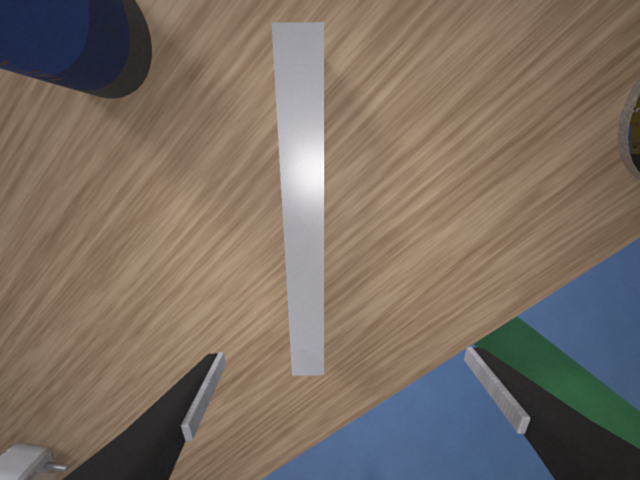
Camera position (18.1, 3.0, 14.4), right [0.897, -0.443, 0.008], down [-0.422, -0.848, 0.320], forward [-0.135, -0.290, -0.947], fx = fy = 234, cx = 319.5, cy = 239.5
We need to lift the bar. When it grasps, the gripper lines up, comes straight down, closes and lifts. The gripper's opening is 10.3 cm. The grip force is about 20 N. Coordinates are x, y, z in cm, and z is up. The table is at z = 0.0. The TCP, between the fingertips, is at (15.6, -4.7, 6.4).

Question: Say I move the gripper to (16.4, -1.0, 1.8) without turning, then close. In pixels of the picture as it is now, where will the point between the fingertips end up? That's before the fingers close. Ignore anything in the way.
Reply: (323, 240)

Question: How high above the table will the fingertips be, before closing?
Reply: 1.8 cm

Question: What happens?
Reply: It's held firmly, and lifts cleanly.

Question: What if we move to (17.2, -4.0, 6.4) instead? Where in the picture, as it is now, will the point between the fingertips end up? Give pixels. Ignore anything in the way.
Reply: (373, 329)

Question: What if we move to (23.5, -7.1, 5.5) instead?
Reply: (525, 315)

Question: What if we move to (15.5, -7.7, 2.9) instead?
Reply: (357, 344)

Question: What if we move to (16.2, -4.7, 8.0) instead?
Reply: (364, 384)

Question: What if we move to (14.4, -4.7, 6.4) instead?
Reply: (320, 365)

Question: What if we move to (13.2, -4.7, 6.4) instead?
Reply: (297, 374)
